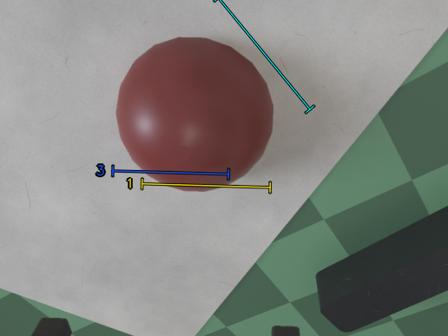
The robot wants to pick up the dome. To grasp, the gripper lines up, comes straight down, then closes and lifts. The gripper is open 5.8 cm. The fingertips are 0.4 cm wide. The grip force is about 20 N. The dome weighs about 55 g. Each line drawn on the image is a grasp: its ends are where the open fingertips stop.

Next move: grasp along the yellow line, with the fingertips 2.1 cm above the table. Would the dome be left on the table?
Yes.
